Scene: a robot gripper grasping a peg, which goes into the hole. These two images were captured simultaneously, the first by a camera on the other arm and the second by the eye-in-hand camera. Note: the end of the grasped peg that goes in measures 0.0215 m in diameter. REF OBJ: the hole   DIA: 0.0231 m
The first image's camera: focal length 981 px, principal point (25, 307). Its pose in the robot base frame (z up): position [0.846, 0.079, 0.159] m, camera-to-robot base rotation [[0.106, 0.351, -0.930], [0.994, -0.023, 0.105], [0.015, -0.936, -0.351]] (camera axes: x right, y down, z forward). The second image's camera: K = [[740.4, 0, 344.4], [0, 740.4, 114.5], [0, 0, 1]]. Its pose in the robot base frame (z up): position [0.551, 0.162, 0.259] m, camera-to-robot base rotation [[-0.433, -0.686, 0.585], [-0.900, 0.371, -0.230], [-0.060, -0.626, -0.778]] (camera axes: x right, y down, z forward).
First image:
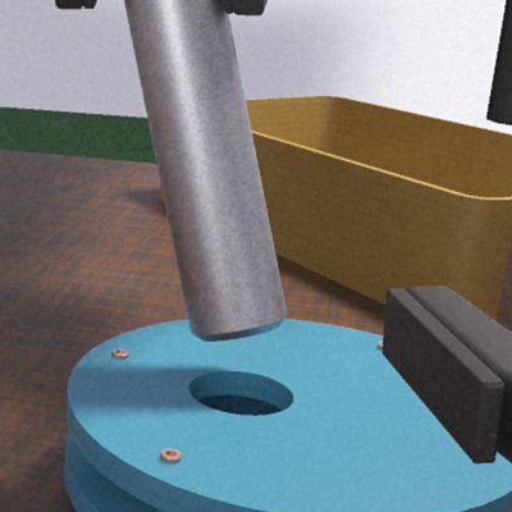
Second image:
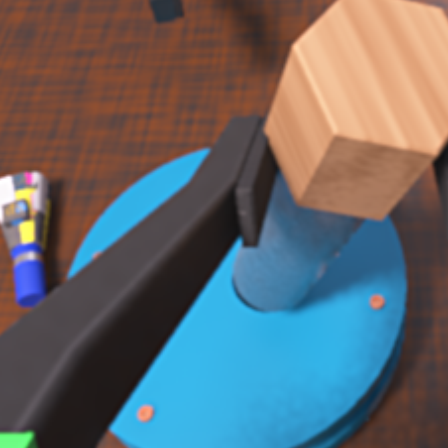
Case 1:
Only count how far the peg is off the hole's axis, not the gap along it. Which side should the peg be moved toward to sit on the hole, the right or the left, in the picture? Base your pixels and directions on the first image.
right
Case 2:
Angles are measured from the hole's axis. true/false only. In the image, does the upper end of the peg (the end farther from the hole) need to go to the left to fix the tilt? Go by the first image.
false
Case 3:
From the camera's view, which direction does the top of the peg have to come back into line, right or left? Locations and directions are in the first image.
Right
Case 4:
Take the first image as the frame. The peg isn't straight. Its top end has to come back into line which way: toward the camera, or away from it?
toward
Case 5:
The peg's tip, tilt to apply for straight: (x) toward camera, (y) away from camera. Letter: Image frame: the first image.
y
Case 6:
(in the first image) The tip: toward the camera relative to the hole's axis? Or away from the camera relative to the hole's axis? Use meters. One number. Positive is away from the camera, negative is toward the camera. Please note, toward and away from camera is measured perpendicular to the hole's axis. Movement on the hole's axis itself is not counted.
0.006
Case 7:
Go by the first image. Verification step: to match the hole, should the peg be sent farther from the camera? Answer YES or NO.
NO
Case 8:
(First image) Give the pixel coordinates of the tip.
(240, 332)
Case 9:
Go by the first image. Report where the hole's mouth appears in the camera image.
(240, 392)
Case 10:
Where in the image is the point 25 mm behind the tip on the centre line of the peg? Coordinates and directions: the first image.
(218, 223)
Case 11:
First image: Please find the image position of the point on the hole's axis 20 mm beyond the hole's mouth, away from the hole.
(249, 308)
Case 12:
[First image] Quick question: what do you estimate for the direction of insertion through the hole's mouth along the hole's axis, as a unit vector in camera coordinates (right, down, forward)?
[-0.02, 0.94, 0.35]
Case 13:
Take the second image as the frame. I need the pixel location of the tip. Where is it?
(271, 273)
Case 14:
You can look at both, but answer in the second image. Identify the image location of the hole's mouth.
(271, 274)
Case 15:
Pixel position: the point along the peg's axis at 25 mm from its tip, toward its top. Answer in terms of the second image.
(288, 245)
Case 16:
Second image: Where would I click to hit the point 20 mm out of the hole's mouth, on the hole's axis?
(261, 240)
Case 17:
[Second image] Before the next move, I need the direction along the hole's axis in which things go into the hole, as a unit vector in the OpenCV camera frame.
[0.06, 0.63, 0.78]
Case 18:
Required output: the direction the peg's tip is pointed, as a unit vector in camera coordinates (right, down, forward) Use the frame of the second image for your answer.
[-0.24, 0.46, 0.85]
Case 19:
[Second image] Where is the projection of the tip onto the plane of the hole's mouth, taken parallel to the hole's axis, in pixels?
(277, 293)
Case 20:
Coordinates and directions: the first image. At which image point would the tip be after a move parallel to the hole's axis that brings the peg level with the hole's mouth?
(235, 380)
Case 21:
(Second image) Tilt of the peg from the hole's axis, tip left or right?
left
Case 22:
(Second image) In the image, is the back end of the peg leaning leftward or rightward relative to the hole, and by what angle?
Rightward, 13°
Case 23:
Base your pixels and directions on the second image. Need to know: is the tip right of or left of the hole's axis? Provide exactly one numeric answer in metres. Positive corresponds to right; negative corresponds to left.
0.000
